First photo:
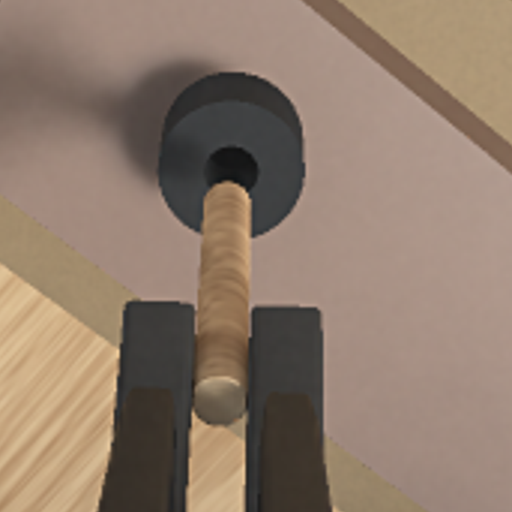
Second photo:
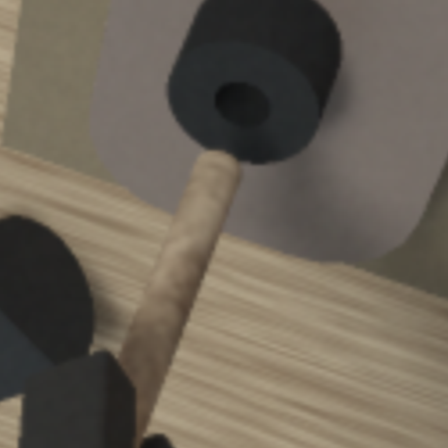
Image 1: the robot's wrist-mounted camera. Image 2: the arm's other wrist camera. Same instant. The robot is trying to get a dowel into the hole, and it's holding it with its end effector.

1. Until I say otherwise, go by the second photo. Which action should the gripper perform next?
It's lined up and straight, so guide it straight in.
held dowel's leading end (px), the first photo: [227, 203]
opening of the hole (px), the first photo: [231, 172]
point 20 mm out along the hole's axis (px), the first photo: [228, 254]
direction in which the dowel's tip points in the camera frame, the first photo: [0.03, -0.49, 0.87]
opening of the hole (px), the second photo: [242, 104]
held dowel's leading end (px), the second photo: [219, 167]
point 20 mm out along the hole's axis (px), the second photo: [180, 260]
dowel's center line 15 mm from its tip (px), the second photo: [172, 288]
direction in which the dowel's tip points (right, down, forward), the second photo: [0.31, -0.79, 0.54]
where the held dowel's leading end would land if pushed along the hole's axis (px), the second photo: [243, 107]
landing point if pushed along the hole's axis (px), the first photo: [228, 172]
